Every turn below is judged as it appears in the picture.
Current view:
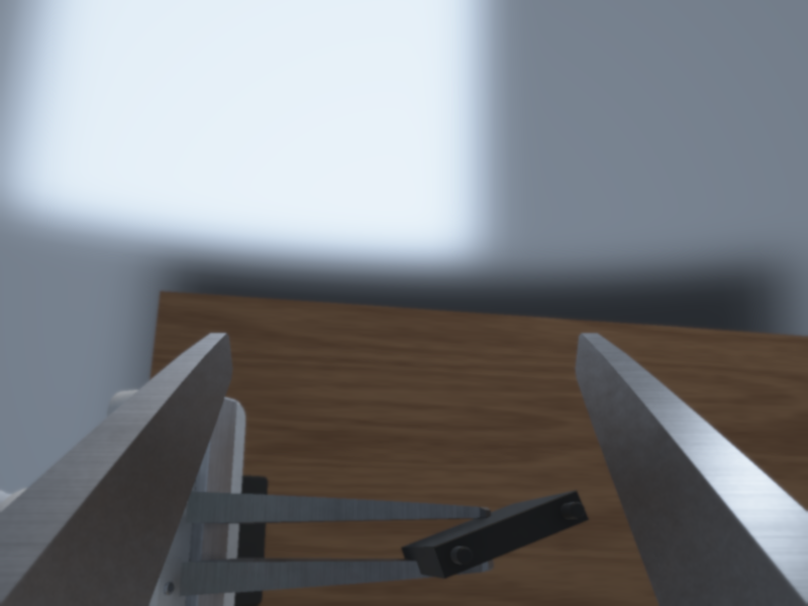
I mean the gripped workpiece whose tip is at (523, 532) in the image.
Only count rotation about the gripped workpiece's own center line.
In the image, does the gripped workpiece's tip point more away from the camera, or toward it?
Toward
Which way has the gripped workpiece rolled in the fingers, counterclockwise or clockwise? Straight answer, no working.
Counterclockwise
